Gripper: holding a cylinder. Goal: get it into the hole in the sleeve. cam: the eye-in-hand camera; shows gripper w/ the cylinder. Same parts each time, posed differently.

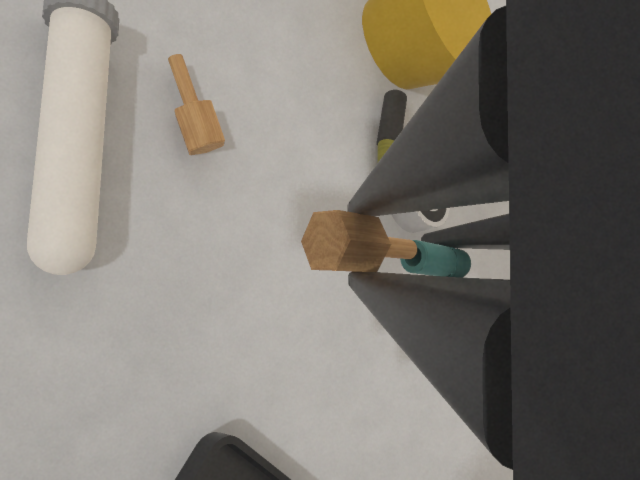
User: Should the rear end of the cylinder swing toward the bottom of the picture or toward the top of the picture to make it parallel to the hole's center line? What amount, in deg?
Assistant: 3° up

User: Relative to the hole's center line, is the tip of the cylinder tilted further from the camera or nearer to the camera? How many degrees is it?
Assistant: 3° further

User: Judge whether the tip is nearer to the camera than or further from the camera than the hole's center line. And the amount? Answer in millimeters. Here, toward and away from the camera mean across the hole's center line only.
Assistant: 0.6 mm nearer

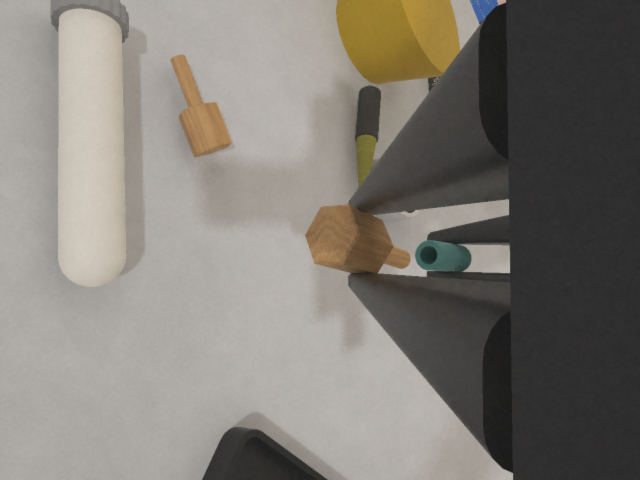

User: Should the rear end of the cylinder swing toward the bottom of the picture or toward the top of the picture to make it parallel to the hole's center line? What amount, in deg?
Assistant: 7° down

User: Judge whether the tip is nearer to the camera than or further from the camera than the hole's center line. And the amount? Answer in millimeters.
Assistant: 0.4 mm nearer
